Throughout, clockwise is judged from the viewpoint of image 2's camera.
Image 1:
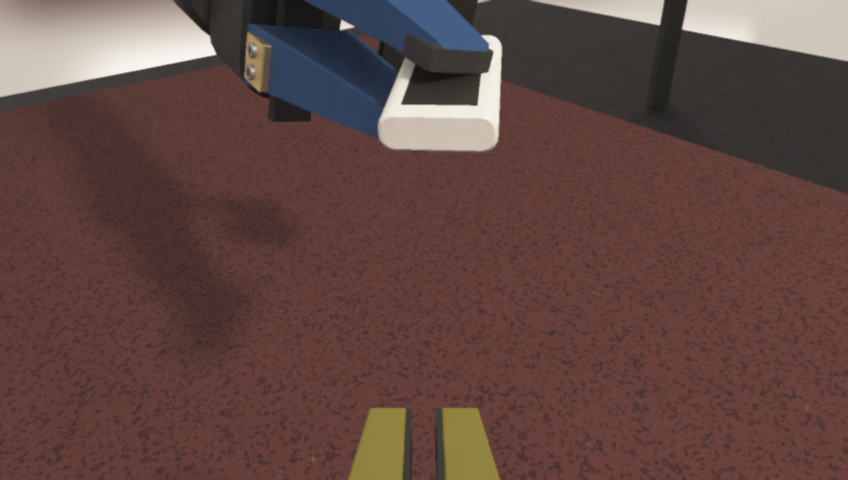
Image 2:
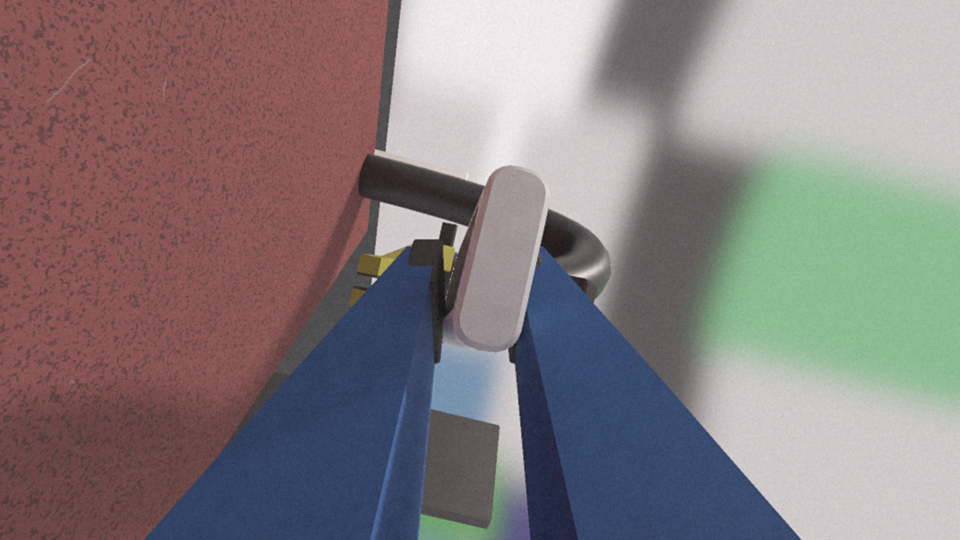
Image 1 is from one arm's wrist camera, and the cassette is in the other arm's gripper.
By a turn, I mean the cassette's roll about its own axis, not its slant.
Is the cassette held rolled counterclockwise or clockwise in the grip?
clockwise
